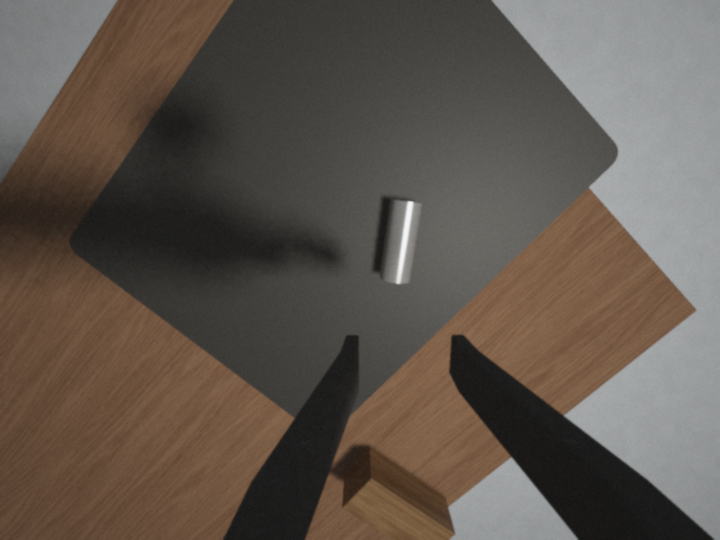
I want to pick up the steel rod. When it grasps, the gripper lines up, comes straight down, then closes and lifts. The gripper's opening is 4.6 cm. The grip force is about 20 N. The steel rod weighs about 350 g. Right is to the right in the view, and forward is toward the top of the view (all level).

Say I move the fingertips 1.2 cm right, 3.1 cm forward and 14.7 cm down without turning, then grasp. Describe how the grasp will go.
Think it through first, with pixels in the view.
Open fingertips: [373, 245] and [423, 244]
Their height above the table: 1.4 cm
Way in: clear.
The fingers overlap it by 1.4 cm from their tips.
Width at the pads: 3.0 cm
Once gripped, the pads press on it head-on.
Weight: about 350 g
Center of mass: [400, 241], 0.4 cm horizontally from the middle of where it's gripped
The pads can hold that.
Answer: It's held firmly, and lifts cleanly.

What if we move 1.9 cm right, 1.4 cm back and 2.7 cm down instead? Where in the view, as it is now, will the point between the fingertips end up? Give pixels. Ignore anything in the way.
[429, 353]

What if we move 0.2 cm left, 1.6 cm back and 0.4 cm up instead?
[400, 387]

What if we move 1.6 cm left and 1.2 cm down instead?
[371, 343]

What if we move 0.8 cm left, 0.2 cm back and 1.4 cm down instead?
[386, 345]
